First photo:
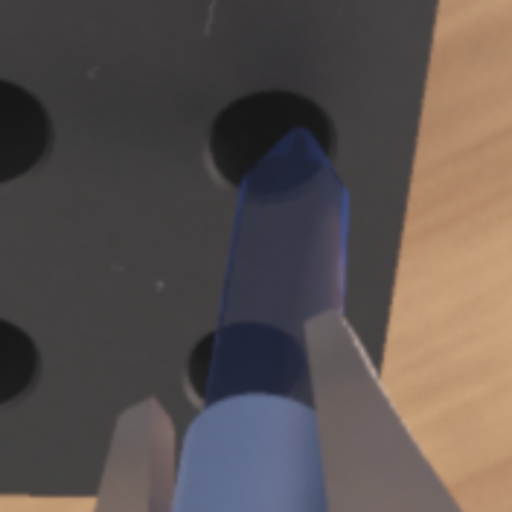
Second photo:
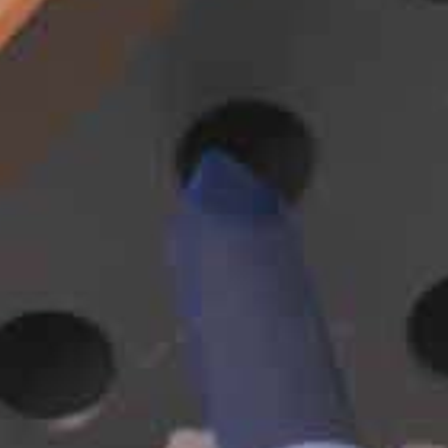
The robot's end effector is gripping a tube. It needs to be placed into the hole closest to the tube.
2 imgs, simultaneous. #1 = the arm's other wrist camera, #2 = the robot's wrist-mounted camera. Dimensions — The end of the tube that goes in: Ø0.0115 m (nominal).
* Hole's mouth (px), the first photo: (270, 147)
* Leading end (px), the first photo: (300, 138)
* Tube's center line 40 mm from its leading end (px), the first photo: (268, 437)
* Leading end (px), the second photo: (213, 162)
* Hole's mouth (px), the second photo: (247, 165)
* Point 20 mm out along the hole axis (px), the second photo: (252, 294)
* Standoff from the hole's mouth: 0.4 mm
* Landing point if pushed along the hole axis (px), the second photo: (213, 159)
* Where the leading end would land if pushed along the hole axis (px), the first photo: (299, 136)
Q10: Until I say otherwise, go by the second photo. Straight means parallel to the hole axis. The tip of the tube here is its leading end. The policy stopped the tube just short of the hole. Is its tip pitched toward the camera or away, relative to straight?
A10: Its tip is pitched toward the camera.
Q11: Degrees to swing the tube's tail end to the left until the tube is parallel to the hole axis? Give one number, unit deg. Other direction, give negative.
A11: 9
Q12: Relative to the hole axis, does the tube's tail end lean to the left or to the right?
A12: Right
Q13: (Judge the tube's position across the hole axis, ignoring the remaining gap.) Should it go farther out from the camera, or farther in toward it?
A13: Farther out from the camera, 0.8 mm.
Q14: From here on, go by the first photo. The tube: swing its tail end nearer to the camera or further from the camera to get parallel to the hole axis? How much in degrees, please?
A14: 0°
